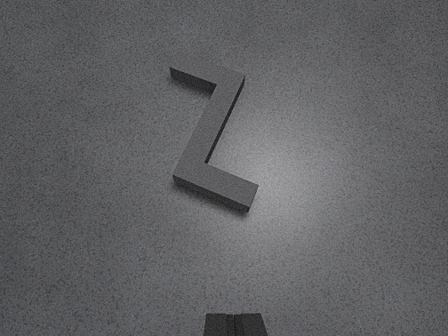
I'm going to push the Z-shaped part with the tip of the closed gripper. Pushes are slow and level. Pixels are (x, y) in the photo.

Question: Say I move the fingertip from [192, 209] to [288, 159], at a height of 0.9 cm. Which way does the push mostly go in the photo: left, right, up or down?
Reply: right

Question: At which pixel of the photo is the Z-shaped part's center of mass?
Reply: [210, 126]

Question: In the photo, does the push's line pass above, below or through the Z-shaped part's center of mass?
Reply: Below it

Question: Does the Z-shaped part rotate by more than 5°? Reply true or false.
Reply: true
